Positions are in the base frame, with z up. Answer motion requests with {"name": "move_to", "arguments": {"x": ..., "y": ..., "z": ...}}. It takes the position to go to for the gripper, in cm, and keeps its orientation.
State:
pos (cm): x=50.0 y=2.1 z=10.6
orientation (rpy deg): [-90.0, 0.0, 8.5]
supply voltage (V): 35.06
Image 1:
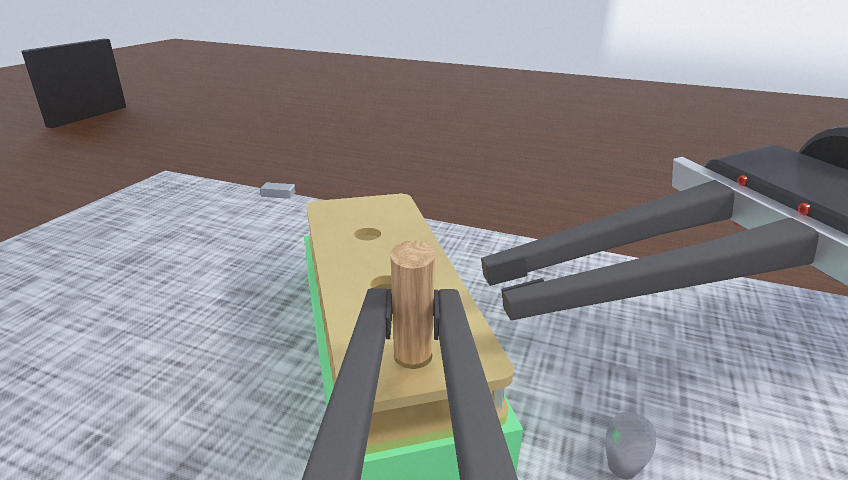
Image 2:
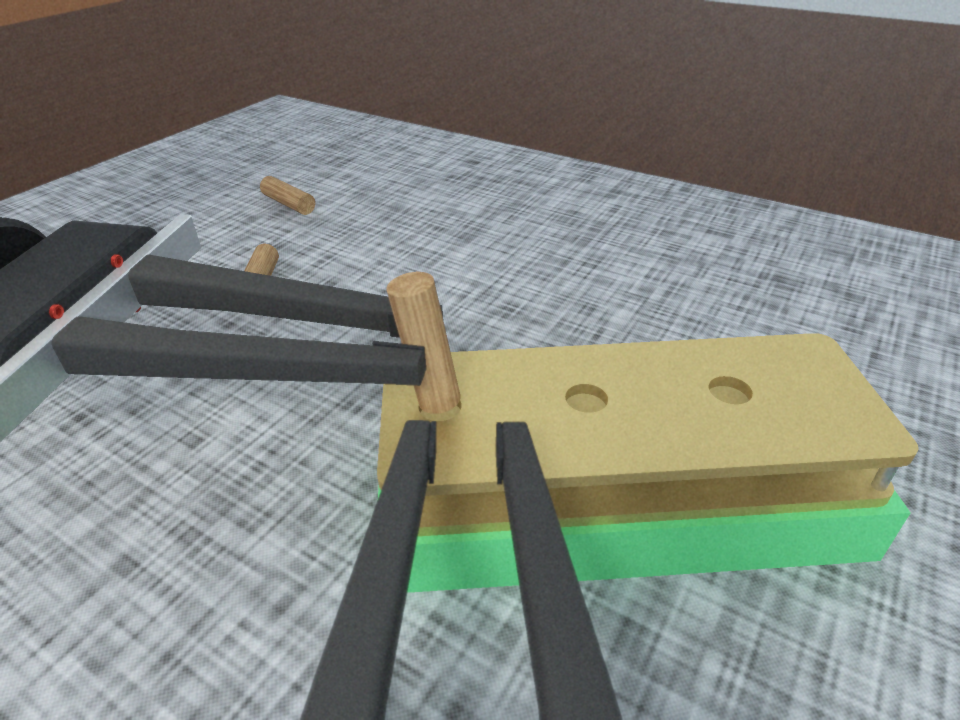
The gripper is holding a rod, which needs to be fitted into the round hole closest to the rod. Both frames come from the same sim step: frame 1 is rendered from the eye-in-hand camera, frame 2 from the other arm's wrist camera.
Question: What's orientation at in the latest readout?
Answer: [-90.0, 0.0, 8.5]

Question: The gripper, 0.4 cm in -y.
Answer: {"name": "move_to", "arguments": {"x": 50.0, "y": 1.7, "z": 10.6}}

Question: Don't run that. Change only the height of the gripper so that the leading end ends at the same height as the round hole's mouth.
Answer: {"name": "move_to", "arguments": {"x": 50.0, "y": 2.1, "z": 10.3}}
